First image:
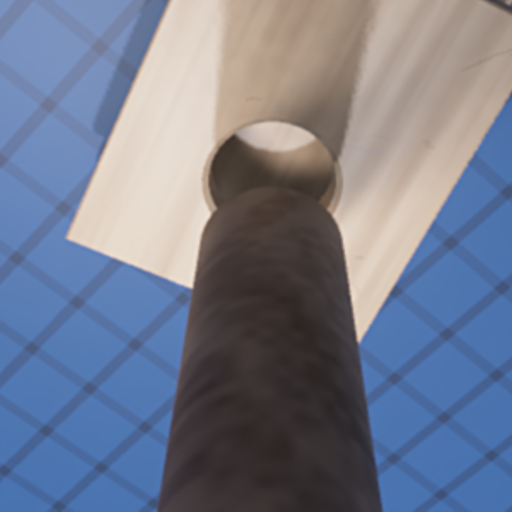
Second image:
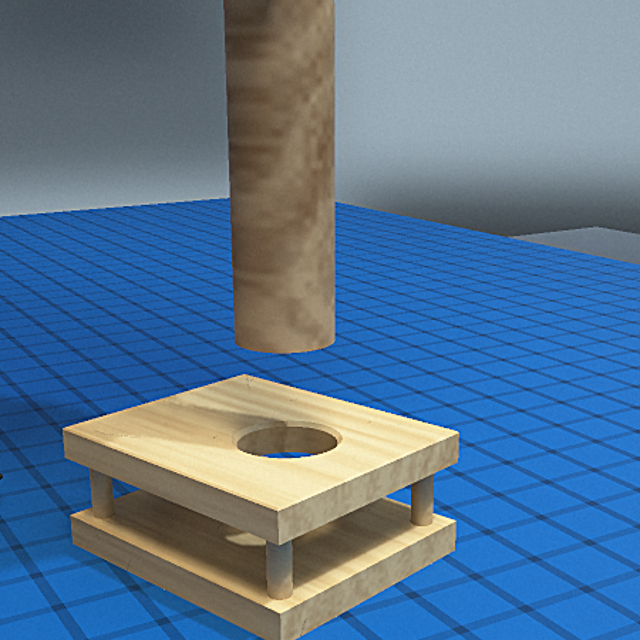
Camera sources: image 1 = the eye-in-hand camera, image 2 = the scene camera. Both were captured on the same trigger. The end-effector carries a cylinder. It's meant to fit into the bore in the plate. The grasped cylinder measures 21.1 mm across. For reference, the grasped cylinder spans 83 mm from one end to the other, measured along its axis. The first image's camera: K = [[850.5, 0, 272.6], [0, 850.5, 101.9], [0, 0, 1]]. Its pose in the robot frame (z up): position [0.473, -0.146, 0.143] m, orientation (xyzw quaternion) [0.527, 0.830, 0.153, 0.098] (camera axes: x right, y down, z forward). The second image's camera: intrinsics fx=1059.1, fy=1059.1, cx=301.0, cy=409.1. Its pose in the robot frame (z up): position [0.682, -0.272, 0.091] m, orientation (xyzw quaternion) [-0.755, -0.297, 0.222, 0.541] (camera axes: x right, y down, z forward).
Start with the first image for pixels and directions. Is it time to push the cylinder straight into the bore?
Yes. It's lined up and straight, so slide it straight in.
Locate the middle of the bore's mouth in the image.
[272, 184]
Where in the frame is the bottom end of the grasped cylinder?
[271, 251]
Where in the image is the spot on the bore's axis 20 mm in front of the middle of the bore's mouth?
[272, 244]
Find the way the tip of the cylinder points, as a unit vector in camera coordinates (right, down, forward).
[0.00, -0.36, 0.93]
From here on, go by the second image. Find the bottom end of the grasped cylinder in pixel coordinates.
[284, 339]
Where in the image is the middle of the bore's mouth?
[287, 438]
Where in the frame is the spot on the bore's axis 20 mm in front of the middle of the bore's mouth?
[285, 349]
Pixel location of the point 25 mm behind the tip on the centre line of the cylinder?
[282, 220]
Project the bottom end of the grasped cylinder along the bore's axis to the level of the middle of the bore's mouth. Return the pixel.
[286, 438]
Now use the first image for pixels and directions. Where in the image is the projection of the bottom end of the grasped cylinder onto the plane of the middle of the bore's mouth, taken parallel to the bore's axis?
[271, 184]
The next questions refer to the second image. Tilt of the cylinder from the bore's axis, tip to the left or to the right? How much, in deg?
0°
